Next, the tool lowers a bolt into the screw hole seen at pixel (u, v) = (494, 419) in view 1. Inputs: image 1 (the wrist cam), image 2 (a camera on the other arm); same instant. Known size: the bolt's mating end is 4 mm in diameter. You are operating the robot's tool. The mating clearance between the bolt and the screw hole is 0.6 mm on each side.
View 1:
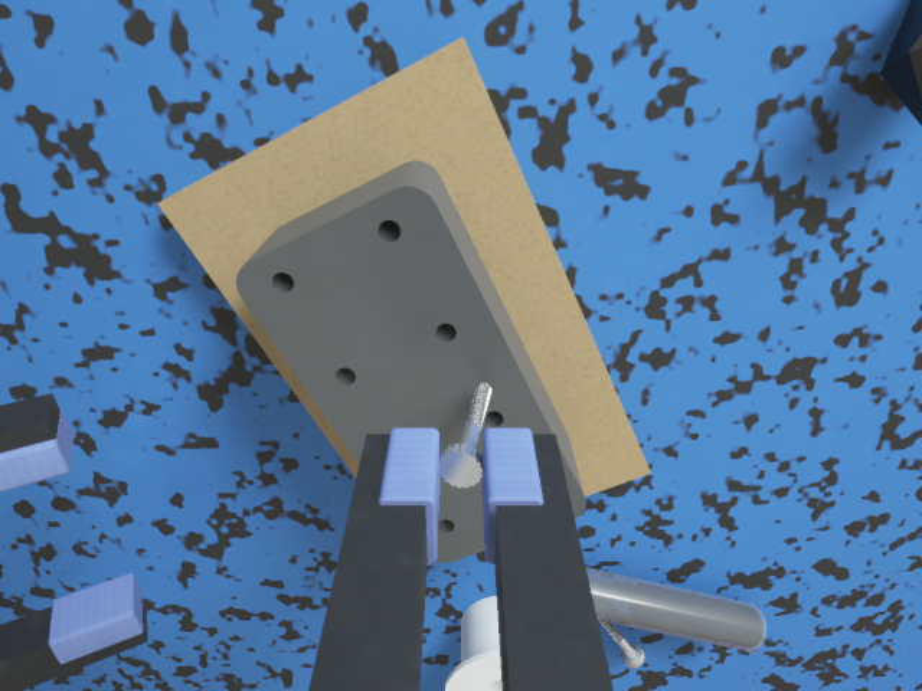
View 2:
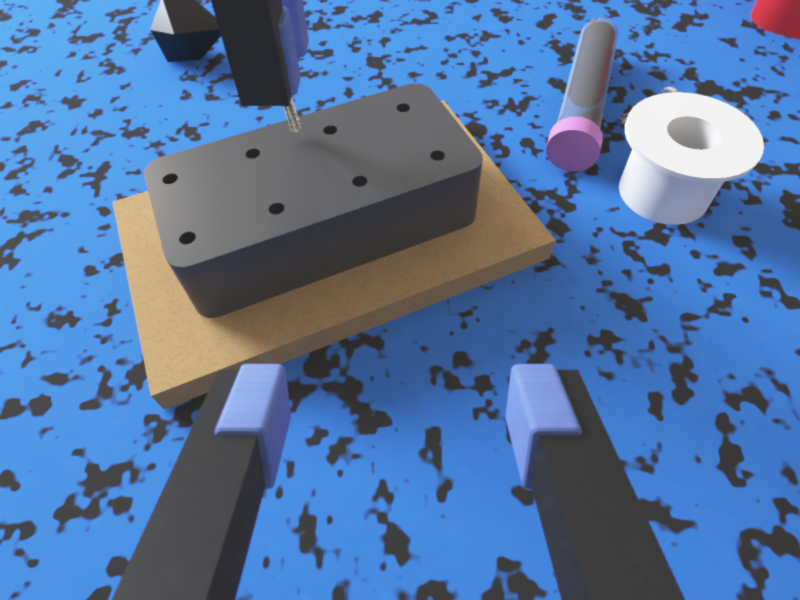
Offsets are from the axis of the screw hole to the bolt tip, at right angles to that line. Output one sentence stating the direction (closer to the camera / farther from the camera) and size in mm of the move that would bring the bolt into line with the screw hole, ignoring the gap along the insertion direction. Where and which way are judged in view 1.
Move it 12 mm farther from the camera.

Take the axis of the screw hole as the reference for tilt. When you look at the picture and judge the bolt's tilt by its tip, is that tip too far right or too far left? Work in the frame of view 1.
The tip is too far right.

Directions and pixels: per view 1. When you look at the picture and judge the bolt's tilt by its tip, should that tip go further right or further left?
The tip should go further left.

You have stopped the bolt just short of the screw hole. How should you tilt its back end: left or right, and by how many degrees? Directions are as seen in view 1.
Right, 10.8°

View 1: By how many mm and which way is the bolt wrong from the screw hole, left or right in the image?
2 mm left

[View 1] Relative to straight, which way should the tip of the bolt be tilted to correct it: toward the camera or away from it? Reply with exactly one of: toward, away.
toward

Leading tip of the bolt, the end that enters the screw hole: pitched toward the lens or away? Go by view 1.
Away

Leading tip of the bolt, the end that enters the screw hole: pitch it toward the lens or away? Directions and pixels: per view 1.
Toward the lens
